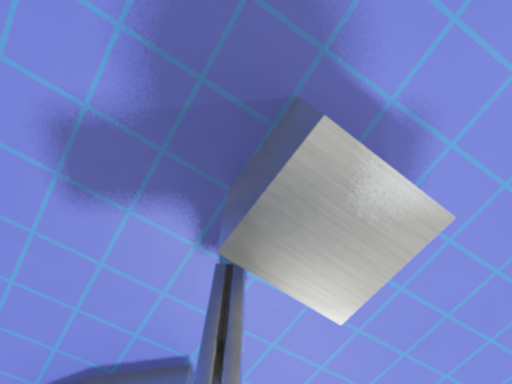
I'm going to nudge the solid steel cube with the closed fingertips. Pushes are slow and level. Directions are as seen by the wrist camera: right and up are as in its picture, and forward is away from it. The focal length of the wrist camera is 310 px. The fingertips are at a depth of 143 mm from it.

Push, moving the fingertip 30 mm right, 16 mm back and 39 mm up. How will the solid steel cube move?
It slides along with almost no turn.

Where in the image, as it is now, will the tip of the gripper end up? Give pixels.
(301, 200)

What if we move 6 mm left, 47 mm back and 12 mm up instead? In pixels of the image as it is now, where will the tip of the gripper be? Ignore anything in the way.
(200, 290)

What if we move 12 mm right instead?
(256, 283)

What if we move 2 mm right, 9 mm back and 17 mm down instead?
(233, 329)

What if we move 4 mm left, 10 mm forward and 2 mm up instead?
(224, 274)

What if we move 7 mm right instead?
(246, 283)

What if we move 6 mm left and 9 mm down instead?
(218, 302)

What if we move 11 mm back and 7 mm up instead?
(228, 275)
